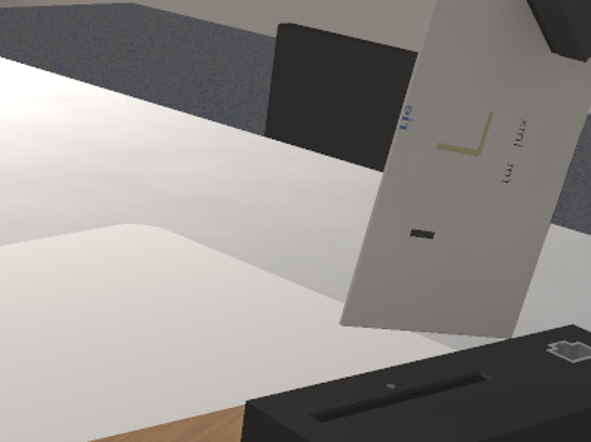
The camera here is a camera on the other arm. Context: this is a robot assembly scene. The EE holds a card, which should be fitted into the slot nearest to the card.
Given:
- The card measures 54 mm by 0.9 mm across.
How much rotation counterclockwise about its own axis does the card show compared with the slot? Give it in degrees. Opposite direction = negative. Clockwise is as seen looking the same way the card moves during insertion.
-6.8

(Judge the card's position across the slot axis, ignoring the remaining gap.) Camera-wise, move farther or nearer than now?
Nearer

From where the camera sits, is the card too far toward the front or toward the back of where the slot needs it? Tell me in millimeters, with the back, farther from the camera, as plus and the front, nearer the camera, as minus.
+3 mm

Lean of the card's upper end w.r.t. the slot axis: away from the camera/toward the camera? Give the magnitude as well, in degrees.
Away, 7.6°

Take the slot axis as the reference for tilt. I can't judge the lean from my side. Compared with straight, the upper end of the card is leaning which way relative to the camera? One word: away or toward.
away

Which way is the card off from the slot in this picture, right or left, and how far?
Right, 3 mm

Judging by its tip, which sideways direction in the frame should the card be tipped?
Right

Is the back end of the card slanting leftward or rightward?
It slants rightward.
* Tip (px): (429, 332)
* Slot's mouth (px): (405, 395)
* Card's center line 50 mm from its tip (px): (496, 119)
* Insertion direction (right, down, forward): [-0.11, 0.90, 0.42]
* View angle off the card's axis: 77.4°
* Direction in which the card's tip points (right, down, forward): [-0.25, 0.92, 0.31]
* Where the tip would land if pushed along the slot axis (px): (418, 392)
